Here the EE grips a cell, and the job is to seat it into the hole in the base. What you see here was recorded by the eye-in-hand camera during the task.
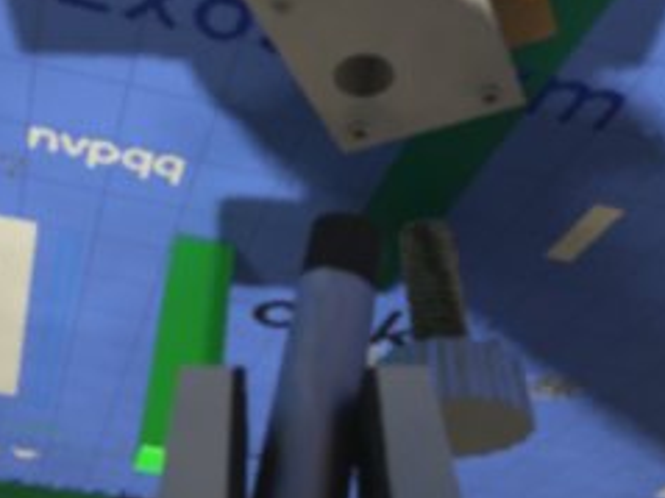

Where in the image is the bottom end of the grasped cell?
[347, 232]
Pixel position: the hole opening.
[363, 76]
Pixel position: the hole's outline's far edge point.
[365, 97]
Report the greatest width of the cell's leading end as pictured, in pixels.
71
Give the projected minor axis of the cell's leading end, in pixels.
40
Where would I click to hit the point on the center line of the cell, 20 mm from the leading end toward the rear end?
[322, 371]
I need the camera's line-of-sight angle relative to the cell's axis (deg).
57
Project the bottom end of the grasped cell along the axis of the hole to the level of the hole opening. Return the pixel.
[339, 70]
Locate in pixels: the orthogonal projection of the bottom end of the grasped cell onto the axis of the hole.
[377, 238]
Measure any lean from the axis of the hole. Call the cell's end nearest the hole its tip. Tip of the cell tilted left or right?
Right
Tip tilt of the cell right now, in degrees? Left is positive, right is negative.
-11°
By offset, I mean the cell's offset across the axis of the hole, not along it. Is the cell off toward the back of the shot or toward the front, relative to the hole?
Toward the front
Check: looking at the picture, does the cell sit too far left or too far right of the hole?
Too far left
